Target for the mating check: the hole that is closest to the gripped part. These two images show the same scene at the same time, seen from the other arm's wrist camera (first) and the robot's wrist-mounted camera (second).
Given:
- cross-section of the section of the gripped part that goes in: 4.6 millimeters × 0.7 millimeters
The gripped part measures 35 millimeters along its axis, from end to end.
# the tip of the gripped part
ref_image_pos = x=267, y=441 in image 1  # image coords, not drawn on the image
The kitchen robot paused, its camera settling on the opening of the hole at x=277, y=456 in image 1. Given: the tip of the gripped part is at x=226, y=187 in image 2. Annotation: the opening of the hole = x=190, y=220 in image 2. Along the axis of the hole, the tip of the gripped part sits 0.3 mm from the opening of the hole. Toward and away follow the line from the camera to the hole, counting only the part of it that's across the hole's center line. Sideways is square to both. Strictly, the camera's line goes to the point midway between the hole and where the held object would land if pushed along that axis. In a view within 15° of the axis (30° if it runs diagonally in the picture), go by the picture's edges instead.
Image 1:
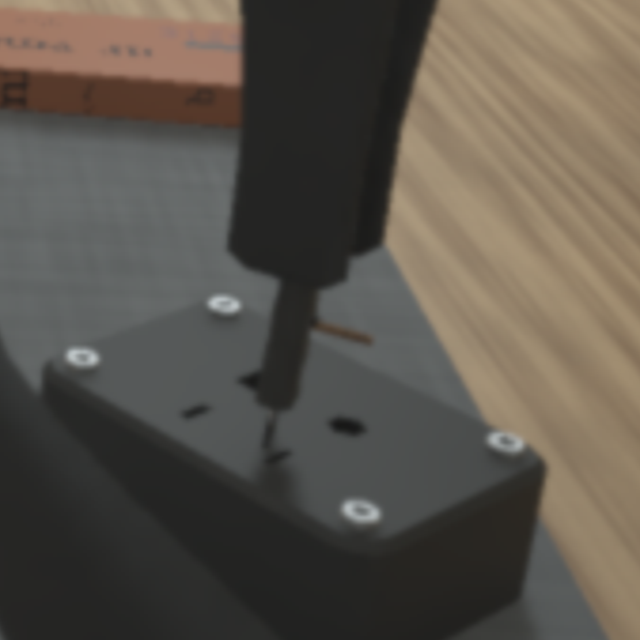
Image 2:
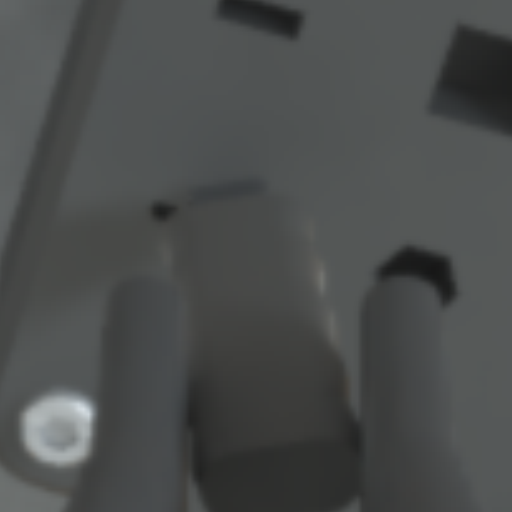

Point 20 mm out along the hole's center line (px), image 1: x=297, y=320
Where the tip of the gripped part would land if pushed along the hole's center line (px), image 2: x=226, y=185
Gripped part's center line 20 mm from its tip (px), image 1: x=296, y=303
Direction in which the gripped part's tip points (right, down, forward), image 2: [-0.09, -0.37, 0.93]
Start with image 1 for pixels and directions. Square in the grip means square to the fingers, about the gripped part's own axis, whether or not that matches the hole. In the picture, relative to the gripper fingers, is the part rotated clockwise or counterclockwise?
It's rotated counterclockwise.
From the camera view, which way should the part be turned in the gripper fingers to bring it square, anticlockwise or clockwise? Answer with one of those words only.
clockwise
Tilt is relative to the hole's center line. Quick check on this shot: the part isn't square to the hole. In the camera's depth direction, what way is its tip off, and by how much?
Toward the camera, 5°
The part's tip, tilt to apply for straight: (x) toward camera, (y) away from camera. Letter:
y
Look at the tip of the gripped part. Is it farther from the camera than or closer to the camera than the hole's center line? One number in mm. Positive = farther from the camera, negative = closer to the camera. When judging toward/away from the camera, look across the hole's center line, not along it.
2.7
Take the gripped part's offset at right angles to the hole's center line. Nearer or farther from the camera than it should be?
farther
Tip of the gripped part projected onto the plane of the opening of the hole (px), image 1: x=267, y=444
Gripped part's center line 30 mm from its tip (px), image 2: x=273, y=438
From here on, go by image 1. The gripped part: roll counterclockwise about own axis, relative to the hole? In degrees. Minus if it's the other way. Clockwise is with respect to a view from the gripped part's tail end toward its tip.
25
